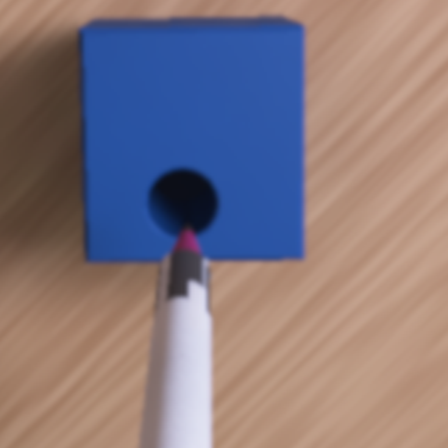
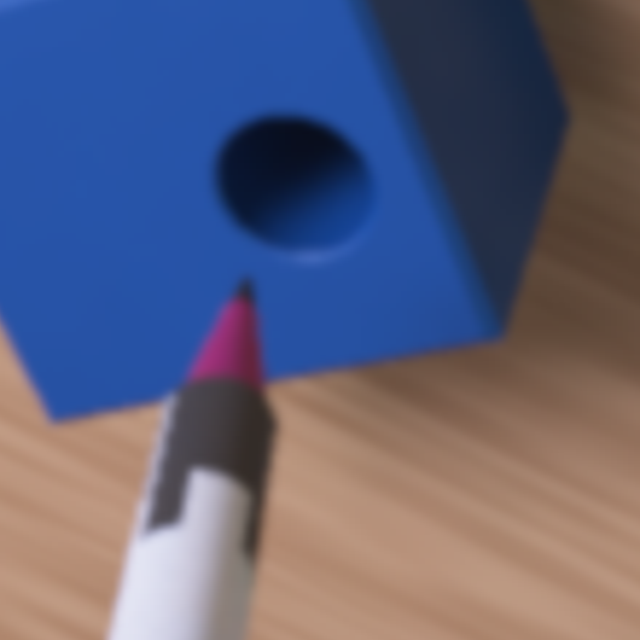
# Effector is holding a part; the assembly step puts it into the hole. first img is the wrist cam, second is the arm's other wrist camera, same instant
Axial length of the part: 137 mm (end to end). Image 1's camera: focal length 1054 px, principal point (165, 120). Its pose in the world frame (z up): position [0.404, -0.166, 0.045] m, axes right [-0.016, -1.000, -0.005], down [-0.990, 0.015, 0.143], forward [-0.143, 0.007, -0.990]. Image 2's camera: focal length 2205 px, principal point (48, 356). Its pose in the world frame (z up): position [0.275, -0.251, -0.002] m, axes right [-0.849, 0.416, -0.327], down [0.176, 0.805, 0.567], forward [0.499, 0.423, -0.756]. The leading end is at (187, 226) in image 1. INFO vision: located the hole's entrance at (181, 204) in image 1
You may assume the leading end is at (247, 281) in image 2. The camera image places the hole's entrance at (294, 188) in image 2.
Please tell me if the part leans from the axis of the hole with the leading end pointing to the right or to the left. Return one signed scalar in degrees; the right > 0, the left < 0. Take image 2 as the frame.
-8
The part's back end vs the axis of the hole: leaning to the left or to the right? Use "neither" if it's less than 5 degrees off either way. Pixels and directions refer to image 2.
right
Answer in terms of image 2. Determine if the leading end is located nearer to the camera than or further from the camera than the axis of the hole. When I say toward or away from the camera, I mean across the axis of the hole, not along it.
nearer
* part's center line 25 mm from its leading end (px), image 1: (184, 283)
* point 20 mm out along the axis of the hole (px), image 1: (182, 227)
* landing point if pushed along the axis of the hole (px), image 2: (296, 179)
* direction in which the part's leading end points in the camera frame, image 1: [0.04, -0.29, 0.95]
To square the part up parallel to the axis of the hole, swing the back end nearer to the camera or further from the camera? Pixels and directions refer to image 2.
further
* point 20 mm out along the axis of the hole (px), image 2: (237, 307)
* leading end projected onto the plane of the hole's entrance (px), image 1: (186, 206)
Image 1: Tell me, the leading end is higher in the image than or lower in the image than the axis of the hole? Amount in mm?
lower, 0.6 mm
